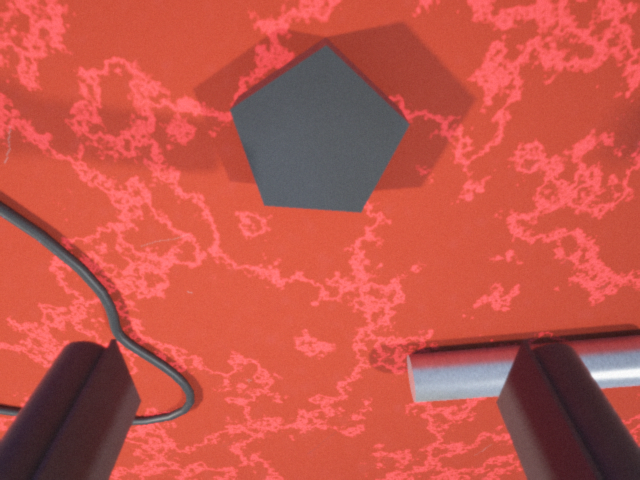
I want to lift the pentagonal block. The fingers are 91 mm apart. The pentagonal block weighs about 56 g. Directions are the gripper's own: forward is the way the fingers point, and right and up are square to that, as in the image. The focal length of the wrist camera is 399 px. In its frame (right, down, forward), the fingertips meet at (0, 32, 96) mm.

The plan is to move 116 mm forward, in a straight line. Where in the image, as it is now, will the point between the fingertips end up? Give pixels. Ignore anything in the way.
(320, 170)

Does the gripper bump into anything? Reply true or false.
true

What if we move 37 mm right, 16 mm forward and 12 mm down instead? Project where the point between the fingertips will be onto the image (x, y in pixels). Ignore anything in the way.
(445, 354)

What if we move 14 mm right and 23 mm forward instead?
(367, 305)

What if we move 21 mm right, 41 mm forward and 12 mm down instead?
(381, 295)

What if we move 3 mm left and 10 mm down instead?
(307, 398)

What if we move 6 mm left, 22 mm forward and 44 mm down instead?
(301, 401)

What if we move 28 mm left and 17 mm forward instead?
(218, 319)

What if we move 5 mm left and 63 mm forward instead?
(307, 230)
